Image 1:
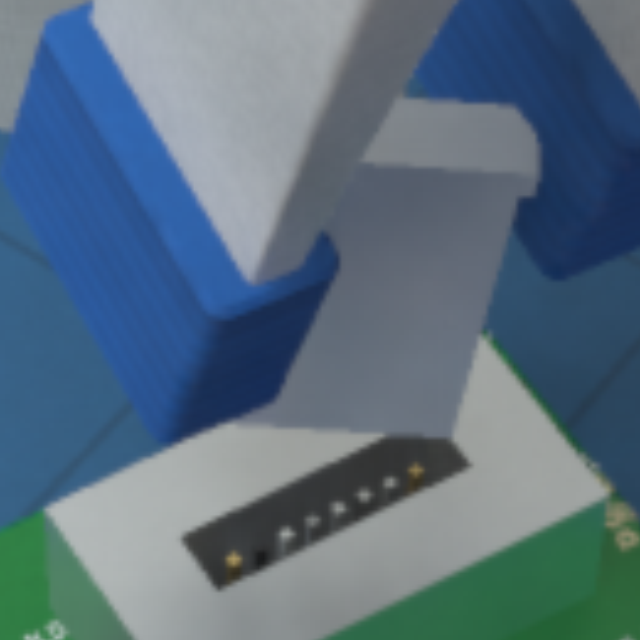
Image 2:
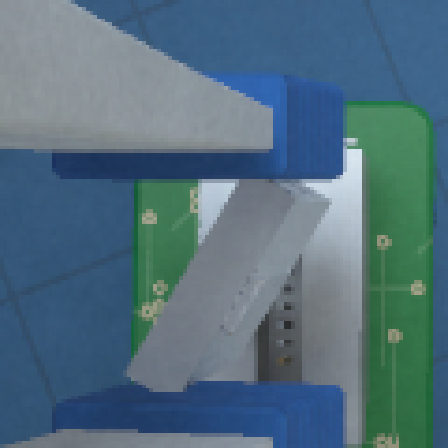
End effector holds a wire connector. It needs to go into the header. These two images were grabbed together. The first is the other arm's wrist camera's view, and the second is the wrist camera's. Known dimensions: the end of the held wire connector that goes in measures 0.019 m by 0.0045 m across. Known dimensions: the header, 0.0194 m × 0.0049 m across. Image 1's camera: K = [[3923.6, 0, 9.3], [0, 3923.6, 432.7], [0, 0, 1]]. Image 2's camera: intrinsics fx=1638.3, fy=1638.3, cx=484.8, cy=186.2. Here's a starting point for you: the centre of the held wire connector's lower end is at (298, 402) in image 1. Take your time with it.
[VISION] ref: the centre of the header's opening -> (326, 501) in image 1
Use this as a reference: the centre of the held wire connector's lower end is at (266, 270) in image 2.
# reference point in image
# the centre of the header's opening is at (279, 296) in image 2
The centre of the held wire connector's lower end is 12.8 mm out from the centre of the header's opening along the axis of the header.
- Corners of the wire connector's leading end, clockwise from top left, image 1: (147, 363), (448, 383), (450, 441), (147, 421)
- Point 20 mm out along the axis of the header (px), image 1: (335, 316)
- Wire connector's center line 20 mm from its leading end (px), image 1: (342, 203)
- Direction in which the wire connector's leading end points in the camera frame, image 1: [-0.07, 0.57, 0.82]
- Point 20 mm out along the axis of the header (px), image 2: (257, 292)
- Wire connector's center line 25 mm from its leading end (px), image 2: (214, 284)
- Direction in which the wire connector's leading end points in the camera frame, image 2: [0.04, 0.00, 1.00]
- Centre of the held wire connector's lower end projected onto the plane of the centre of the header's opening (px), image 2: (279, 274)
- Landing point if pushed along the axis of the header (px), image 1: (294, 517)

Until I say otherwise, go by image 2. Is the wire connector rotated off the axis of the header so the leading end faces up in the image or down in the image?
Up

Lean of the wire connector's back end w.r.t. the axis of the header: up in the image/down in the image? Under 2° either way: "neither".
Down

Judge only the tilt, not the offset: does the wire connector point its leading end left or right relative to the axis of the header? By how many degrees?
Right, 3°

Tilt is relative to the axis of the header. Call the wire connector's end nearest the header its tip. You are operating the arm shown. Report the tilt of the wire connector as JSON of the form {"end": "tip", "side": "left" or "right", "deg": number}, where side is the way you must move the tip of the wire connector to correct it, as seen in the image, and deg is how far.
{"end": "tip", "side": "left", "deg": 3}

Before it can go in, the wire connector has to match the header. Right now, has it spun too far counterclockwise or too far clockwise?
clockwise

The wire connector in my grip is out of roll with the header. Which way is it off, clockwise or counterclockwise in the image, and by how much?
Clockwise, by 31°.

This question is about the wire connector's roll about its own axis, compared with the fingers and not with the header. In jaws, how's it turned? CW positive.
+31°

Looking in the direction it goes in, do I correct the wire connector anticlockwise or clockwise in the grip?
anticlockwise

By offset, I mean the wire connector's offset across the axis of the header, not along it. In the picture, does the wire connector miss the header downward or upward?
It misses upward in the picture.

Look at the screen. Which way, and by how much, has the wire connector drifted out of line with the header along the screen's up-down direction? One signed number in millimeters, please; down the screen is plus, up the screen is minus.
-2.5 mm

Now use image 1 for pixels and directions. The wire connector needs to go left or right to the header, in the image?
Right
